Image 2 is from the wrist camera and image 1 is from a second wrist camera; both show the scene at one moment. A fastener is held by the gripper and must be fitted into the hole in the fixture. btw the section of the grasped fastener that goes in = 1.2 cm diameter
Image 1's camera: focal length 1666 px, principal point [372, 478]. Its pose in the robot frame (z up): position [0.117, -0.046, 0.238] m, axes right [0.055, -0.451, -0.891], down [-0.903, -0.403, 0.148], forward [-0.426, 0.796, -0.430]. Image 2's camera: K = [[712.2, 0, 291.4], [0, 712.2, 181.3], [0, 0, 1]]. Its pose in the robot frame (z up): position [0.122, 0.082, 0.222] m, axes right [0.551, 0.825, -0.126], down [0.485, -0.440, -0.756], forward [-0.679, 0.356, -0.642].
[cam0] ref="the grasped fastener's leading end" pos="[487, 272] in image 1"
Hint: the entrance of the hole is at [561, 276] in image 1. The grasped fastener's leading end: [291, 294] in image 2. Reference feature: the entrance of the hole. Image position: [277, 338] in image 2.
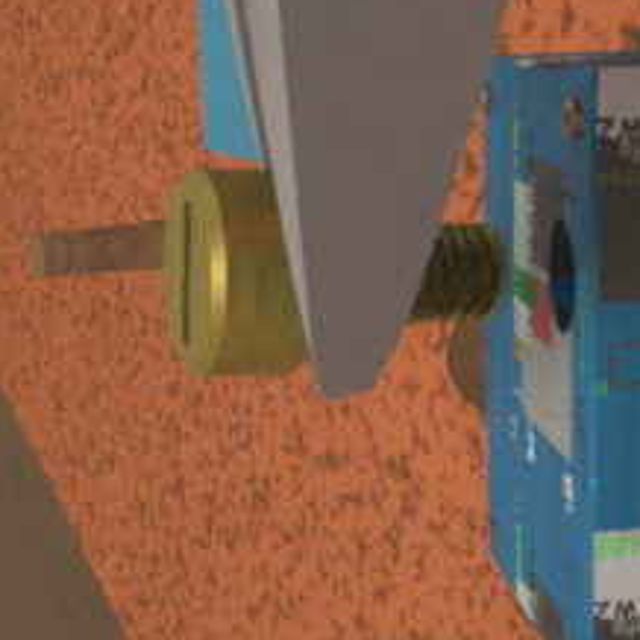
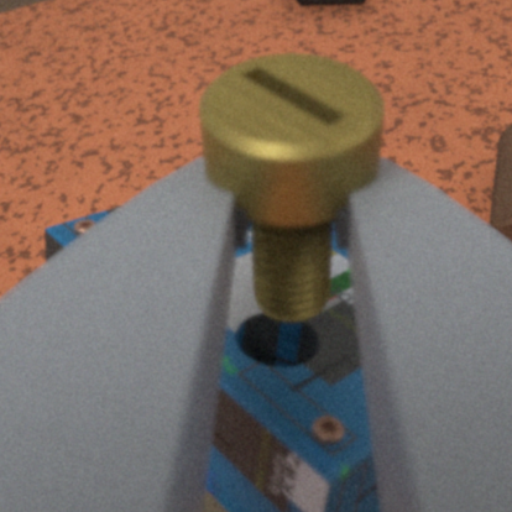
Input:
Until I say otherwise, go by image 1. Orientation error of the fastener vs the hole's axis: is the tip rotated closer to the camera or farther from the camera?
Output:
farther

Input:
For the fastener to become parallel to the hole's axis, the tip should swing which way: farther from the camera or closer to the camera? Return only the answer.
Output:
closer

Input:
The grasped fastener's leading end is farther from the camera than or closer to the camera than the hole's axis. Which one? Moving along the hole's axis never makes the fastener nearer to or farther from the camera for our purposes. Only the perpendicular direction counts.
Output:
farther

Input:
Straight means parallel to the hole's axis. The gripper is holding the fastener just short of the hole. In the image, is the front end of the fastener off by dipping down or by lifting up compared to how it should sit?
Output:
down

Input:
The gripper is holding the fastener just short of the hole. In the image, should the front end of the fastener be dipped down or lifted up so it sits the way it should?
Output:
up
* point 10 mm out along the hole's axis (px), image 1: [477, 280]
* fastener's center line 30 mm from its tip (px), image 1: [242, 273]
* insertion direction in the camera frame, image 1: [0.99, -0.06, 0.11]
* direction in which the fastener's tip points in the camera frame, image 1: [0.93, -0.05, 0.36]
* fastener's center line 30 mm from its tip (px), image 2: [291, 137]
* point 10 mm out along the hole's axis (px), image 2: [285, 286]
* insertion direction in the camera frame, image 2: [-0.12, 0.89, 0.44]
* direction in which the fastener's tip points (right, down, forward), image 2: [0.00, 0.77, 0.64]
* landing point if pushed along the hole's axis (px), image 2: [285, 339]
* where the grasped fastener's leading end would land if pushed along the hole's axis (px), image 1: [559, 268]

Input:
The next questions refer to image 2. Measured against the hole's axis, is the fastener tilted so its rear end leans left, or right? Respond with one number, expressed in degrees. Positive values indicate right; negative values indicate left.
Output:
-6

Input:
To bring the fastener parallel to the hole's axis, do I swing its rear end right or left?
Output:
right

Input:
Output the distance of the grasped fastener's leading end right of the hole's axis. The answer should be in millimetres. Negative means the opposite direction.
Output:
1

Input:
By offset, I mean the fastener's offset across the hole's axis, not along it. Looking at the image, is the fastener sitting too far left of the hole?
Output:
No
